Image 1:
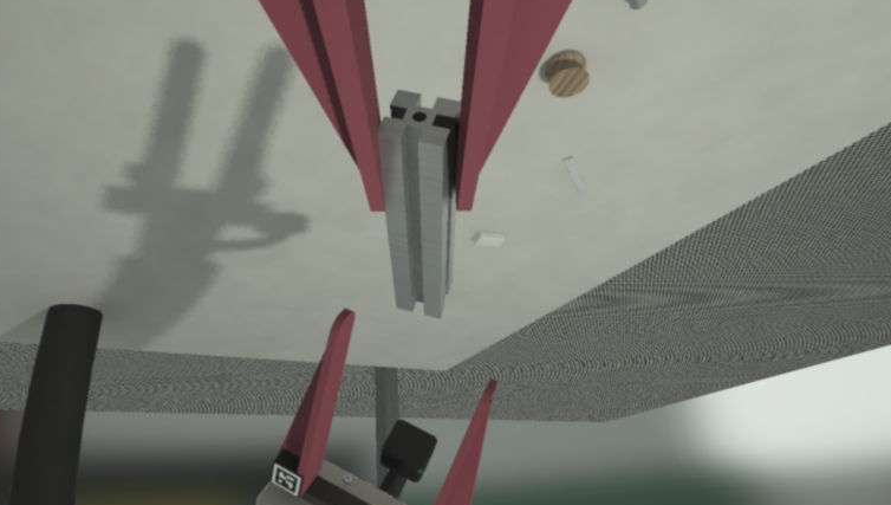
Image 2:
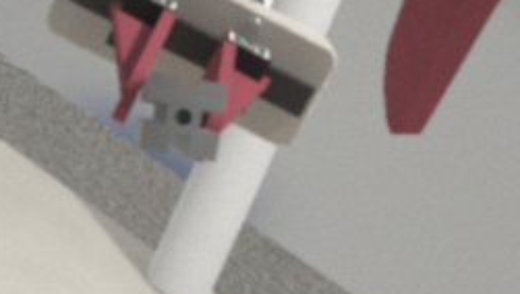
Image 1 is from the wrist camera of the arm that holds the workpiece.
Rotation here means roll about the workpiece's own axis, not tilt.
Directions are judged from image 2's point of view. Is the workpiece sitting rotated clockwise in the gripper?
no
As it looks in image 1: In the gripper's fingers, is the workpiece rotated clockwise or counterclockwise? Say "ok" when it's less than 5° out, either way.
clockwise
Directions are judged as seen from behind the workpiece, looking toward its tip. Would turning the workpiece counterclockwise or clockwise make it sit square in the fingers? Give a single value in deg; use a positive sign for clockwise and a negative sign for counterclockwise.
-17
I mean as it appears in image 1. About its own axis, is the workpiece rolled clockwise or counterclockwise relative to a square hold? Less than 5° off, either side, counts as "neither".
clockwise
